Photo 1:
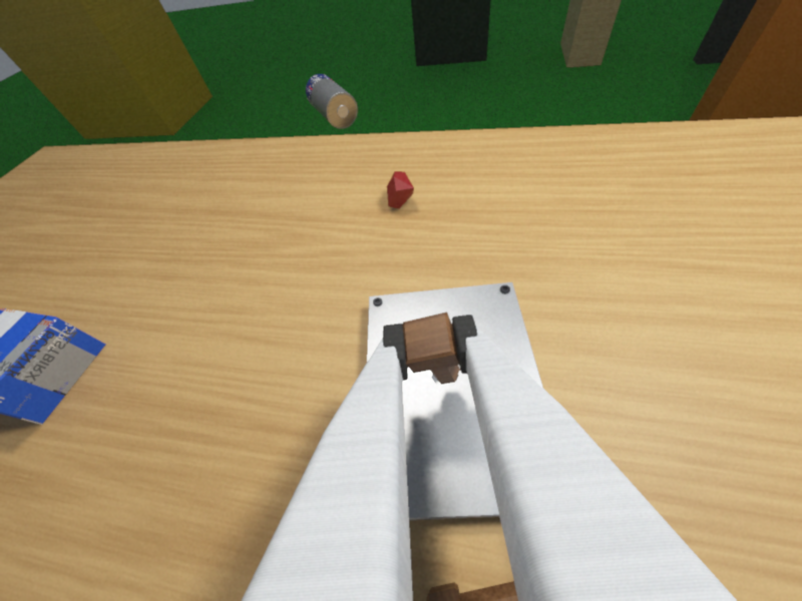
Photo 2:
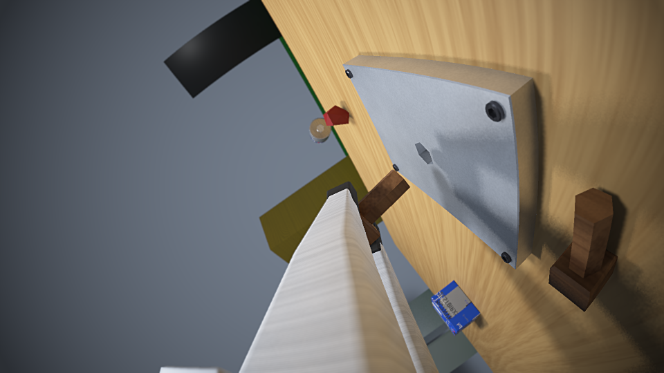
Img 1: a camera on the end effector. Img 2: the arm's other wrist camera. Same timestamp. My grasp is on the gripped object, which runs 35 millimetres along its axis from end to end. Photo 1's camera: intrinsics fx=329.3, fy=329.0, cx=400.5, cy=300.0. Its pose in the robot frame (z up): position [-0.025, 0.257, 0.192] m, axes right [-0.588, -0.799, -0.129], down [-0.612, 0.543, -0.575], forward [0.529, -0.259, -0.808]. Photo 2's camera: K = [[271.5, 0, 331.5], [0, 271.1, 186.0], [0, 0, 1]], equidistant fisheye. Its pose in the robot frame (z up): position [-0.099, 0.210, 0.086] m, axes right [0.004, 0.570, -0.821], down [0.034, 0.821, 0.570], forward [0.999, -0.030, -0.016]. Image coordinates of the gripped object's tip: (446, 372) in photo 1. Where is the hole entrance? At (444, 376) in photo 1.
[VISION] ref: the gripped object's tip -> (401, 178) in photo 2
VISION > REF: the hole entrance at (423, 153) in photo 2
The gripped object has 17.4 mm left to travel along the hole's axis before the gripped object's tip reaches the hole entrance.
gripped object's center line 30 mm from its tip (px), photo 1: (429, 341)
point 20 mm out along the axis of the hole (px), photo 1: (443, 358)
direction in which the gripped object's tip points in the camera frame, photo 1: [0.31, 0.53, 0.79]
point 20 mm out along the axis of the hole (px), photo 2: (391, 177)
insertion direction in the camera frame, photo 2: [0.82, -0.57, 0.02]
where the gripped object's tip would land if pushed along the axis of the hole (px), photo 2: (430, 156)
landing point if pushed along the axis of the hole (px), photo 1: (447, 386)

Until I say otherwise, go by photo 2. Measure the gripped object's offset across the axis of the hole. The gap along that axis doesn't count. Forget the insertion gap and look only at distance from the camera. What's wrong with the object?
Too close to the camera.

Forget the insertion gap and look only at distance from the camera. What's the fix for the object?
Move it away from the camera.

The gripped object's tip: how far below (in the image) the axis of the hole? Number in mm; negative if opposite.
2.9

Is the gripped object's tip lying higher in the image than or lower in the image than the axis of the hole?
lower

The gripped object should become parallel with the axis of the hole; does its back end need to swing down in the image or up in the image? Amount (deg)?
up, 9°

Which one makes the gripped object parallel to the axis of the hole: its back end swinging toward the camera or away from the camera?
toward

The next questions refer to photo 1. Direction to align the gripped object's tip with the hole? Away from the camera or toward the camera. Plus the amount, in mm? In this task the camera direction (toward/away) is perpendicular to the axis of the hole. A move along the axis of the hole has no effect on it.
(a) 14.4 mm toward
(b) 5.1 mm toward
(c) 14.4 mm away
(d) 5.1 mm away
d
